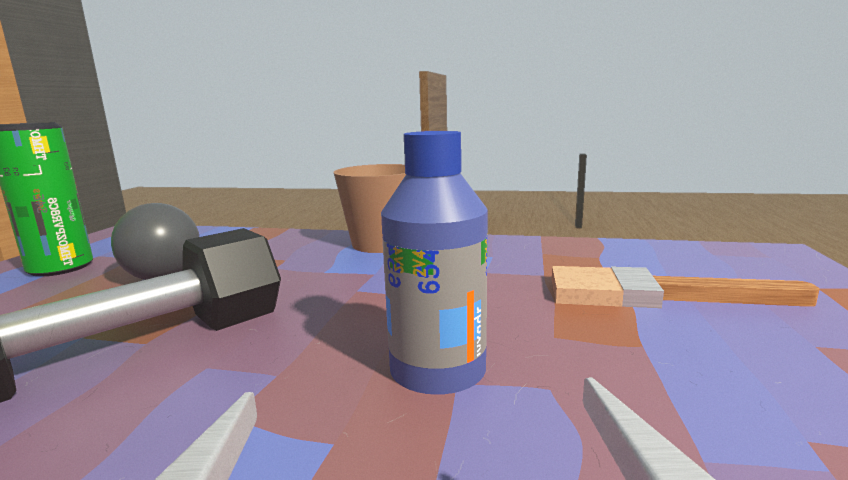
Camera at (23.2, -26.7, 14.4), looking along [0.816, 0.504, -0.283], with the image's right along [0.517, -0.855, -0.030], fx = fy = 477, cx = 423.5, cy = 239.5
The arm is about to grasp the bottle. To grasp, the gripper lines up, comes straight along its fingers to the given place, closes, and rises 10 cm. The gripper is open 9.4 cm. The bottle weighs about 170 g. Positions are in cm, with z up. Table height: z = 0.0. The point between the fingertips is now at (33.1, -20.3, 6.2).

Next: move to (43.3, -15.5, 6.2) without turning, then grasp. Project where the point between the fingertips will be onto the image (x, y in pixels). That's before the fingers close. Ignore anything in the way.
(445, 265)

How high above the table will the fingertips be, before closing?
6.2 cm

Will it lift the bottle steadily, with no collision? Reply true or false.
true

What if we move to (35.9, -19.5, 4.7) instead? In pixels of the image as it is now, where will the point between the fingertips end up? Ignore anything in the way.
(443, 387)

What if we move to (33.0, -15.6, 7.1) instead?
(295, 334)

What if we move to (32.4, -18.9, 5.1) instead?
(371, 427)

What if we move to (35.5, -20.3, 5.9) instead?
(458, 367)

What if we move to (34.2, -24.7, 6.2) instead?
(588, 423)

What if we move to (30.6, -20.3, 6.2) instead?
(367, 451)

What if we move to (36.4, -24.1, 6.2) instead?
(586, 377)
